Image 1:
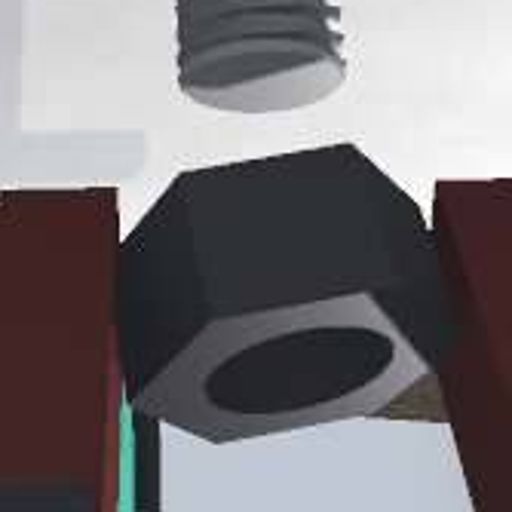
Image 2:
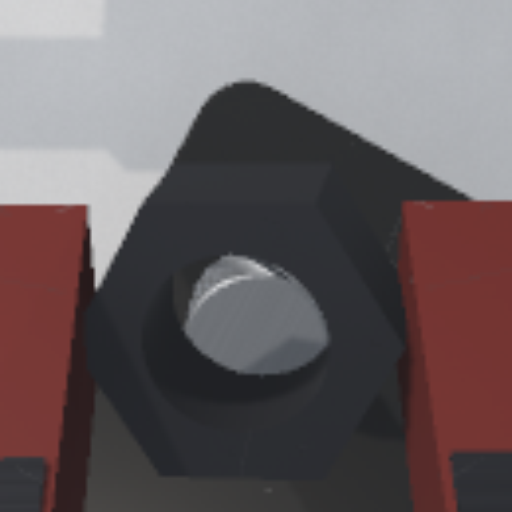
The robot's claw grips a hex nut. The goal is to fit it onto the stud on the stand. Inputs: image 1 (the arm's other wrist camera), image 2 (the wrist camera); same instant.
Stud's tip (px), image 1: (262, 83)
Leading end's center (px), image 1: (263, 231)
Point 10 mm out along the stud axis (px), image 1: (267, 167)
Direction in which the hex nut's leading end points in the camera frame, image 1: [-0.17, -0.73, 0.66]
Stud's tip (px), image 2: (256, 348)
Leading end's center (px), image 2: (257, 294)
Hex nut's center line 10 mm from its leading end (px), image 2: (244, 323)
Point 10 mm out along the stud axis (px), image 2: (256, 359)
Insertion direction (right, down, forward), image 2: [-0.03, -0.11, 0.99]
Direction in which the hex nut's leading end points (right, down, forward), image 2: [0.13, -0.34, 0.93]
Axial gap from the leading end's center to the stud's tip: 14.8 mm
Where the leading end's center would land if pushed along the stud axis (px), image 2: (256, 282)
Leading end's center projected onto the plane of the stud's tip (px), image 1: (256, 111)
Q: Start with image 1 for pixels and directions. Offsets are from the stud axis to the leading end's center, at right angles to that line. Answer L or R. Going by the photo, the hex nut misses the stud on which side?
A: L
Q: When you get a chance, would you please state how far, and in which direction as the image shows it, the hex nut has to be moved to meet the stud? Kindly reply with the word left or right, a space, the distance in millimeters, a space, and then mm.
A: right 0.9 mm
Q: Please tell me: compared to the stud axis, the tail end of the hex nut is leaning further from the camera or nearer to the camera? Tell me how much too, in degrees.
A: 13° nearer
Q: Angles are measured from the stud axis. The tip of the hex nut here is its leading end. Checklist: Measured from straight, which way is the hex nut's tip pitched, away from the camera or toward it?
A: The tip is pitched 13° away from the camera.
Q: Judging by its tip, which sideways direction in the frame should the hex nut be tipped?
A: Right
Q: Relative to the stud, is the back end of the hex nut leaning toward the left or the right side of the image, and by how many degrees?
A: Toward the right side, 10 degrees
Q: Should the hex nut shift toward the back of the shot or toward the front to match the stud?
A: Toward the front
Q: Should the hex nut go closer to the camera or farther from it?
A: Closer
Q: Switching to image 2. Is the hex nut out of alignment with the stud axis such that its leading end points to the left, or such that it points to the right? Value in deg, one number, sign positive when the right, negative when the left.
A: 9
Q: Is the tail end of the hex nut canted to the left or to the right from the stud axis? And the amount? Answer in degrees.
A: 9° left
